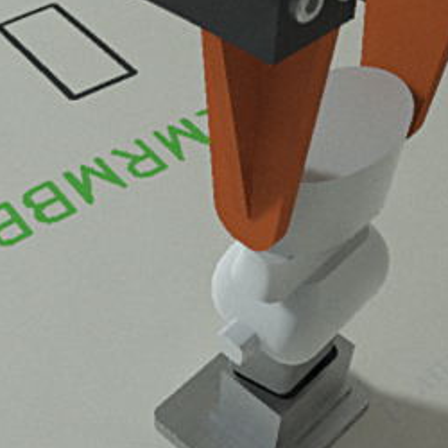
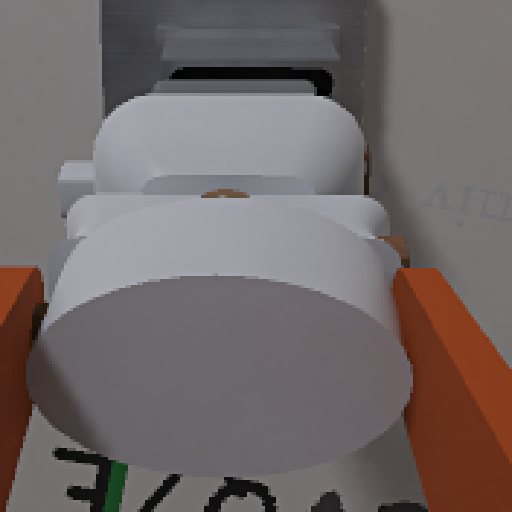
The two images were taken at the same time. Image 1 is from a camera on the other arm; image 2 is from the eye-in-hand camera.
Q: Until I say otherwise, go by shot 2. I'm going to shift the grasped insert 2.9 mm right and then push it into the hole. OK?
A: No. Tilt the grasped insert's rear end 3 deg toward the top of the picture, pivoting on its tip. Then make that move, and guide it straight in.

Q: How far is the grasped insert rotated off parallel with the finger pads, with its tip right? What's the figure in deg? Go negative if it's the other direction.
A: 2
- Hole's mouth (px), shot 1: [289, 357]
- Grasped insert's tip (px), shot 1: [284, 352]
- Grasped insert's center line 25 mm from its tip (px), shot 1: [296, 300]
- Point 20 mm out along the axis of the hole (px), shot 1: [297, 313]
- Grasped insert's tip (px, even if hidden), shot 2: [234, 125]
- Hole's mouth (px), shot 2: [250, 117]
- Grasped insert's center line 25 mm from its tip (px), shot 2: [231, 175]
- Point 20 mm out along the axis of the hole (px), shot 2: [253, 148]
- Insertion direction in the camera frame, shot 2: [0.01, -0.28, 0.96]
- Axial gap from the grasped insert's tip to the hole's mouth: 5.2 mm
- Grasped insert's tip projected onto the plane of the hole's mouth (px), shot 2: [234, 118]
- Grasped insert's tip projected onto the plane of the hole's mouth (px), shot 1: [283, 363]
